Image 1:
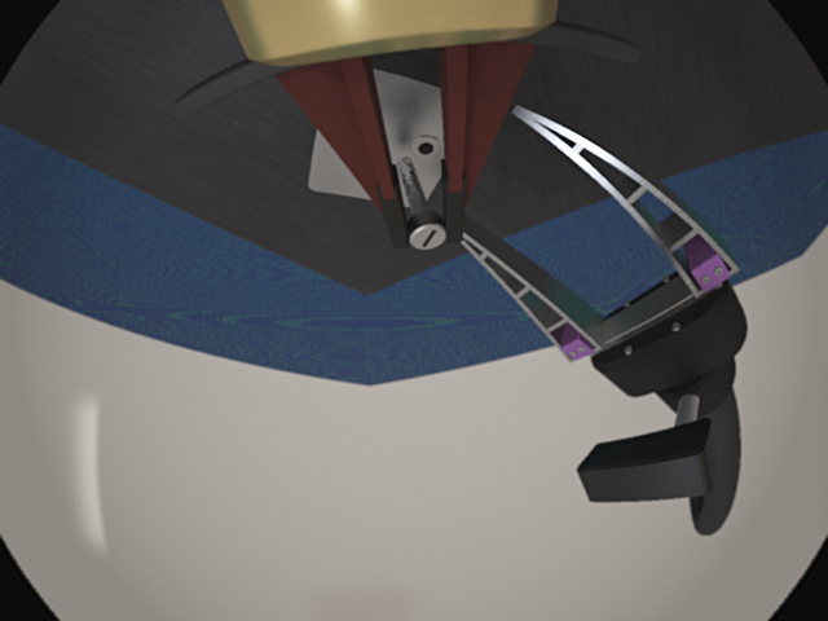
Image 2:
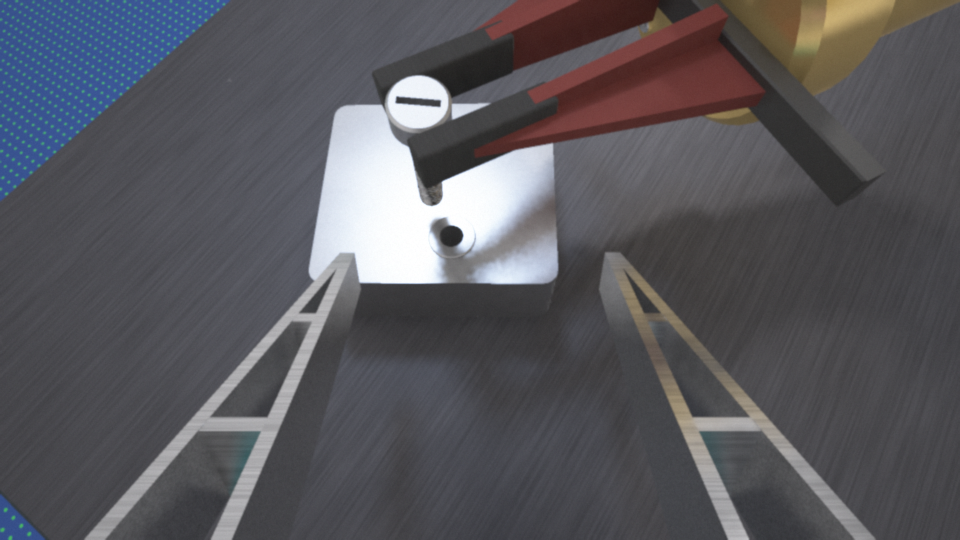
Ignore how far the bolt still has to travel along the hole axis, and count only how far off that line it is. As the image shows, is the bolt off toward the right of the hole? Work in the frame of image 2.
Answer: No

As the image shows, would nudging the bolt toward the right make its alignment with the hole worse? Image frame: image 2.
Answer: No

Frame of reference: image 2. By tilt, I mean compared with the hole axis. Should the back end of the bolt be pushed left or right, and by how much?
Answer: Left, 3°

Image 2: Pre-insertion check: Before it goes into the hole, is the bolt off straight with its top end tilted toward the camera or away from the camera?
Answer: Its top end is tilted 8° toward the camera.

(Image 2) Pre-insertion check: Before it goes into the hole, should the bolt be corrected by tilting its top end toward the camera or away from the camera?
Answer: Its top end should be tilted 8° away from the camera.

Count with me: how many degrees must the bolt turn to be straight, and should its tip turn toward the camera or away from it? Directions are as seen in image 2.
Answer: 8 degrees, toward the camera.

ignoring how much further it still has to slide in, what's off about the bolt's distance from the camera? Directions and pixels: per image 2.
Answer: it's too far
